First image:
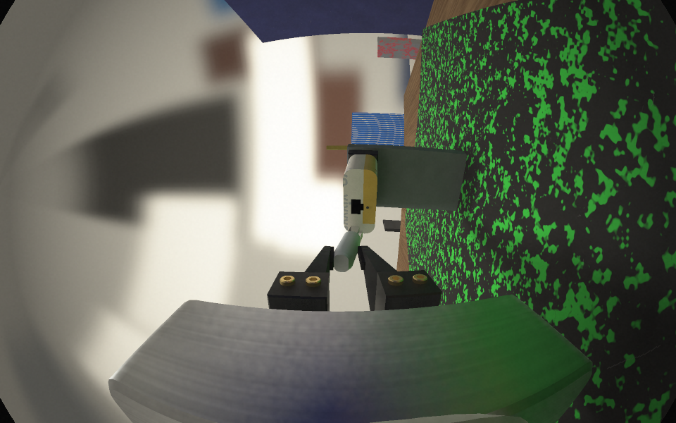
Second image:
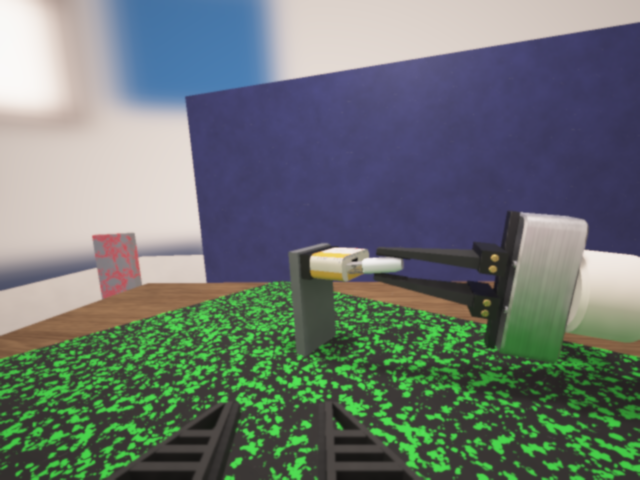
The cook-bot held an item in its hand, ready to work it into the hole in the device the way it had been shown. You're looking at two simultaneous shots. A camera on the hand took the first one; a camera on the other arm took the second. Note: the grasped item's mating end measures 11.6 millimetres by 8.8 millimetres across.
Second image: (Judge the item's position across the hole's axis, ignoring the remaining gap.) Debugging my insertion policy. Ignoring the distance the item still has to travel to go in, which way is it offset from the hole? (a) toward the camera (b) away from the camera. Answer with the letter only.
a
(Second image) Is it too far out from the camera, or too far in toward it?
Too far in toward the camera, 19.1 mm.
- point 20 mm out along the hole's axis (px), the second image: [374, 263]
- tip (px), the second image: [348, 267]
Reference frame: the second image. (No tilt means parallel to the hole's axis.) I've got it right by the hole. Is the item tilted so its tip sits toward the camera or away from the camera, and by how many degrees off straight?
Tip toward the camera, 11°
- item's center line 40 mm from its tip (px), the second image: [393, 264]
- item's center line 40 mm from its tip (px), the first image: [343, 257]
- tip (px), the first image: [355, 233]
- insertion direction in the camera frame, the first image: [0.15, -0.50, 0.86]
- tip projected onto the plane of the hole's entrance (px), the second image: [343, 266]
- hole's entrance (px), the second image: [354, 262]
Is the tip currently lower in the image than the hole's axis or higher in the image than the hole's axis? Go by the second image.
lower
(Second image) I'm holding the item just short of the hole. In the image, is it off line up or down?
down
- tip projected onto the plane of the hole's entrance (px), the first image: [355, 229]
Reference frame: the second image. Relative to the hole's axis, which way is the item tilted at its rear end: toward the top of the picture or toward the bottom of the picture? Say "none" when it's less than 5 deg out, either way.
up
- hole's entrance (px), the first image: [355, 206]
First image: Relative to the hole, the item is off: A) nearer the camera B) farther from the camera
B
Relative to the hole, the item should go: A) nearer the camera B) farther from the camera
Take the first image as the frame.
A
